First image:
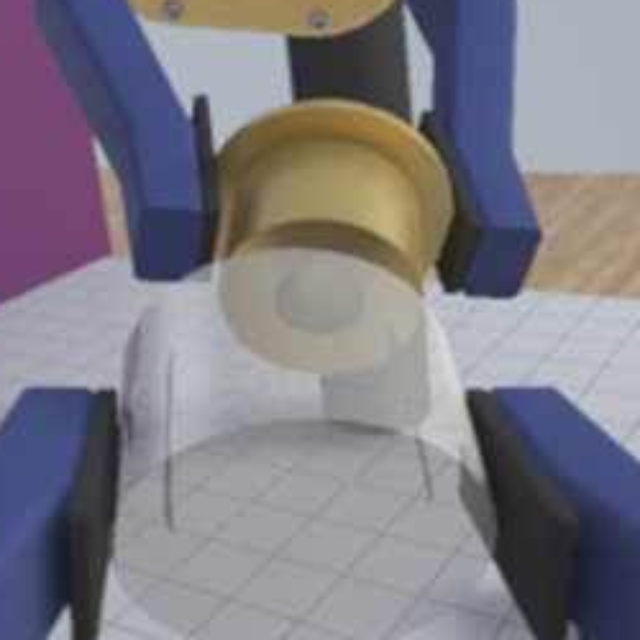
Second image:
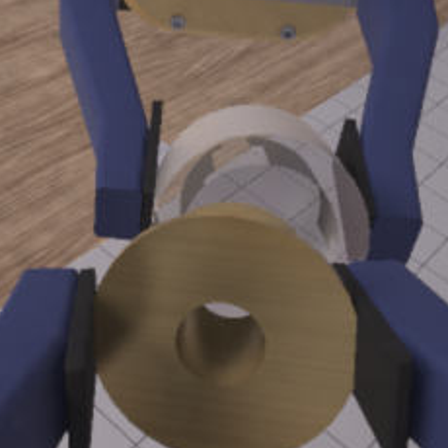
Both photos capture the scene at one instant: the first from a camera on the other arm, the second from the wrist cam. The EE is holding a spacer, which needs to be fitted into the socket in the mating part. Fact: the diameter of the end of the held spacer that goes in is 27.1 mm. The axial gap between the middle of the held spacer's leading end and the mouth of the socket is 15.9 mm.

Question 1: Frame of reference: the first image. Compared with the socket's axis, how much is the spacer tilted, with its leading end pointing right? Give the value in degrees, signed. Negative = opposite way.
-8
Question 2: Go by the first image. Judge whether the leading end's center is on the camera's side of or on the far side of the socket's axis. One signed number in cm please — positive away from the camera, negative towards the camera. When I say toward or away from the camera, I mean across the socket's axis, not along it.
0.27
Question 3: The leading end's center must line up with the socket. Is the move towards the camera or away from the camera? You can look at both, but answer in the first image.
Towards
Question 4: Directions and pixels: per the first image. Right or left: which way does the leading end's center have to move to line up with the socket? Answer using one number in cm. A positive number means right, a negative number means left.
-0.55
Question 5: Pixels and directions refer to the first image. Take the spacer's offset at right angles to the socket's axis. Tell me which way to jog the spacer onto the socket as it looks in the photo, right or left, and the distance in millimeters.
Left, 5.5 millimeters
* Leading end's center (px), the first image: (319, 301)
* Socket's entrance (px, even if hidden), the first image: (284, 376)
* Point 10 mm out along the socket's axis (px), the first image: (279, 320)
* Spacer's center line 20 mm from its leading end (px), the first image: (325, 212)
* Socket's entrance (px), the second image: (259, 239)
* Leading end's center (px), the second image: (231, 282)
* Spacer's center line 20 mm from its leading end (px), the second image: (221, 340)
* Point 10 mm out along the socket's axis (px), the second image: (265, 261)
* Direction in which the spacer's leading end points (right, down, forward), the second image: [0.20, -0.25, 0.95]
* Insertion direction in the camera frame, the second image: [0.06, -0.27, 0.96]
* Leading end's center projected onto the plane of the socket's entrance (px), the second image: (225, 245)
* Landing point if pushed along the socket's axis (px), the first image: (332, 387)
